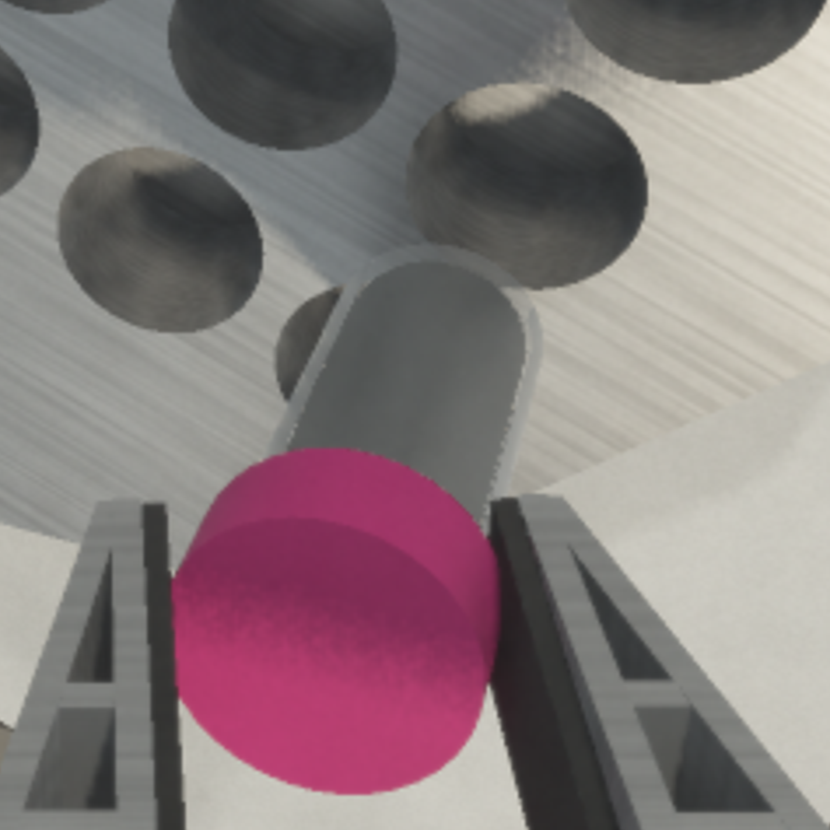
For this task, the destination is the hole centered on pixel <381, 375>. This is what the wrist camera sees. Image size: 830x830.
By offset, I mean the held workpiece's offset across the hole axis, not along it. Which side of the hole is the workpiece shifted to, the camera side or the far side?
The camera side, 16 mm.
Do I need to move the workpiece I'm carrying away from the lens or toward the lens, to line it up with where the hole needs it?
I need to move it away from the lens.
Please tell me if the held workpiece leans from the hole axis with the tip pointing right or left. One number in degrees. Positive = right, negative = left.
1.7
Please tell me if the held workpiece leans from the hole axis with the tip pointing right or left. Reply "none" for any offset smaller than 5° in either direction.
none
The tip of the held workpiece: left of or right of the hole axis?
Right
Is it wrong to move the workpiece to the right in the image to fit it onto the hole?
Yes
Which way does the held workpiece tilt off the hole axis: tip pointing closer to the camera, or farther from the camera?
Farther
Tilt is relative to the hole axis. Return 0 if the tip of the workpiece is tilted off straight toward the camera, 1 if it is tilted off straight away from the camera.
1
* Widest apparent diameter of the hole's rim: 221 px
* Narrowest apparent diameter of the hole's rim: 175 px
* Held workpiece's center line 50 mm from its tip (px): (347, 577)
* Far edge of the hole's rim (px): (355, 457)
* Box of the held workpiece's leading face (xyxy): [346, 249, 533, 416]
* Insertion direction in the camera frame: [0.37, -0.48, 0.79]
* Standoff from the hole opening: 12 mm
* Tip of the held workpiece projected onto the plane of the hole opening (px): (454, 279)
